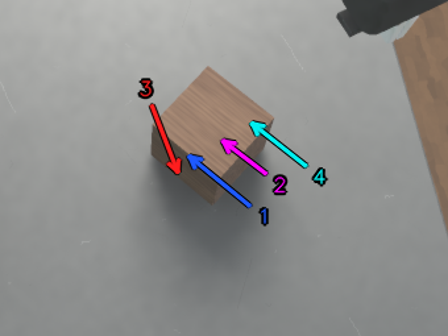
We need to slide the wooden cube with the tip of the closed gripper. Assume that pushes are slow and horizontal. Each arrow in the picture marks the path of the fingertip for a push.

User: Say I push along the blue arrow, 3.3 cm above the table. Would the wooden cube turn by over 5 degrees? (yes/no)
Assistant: yes
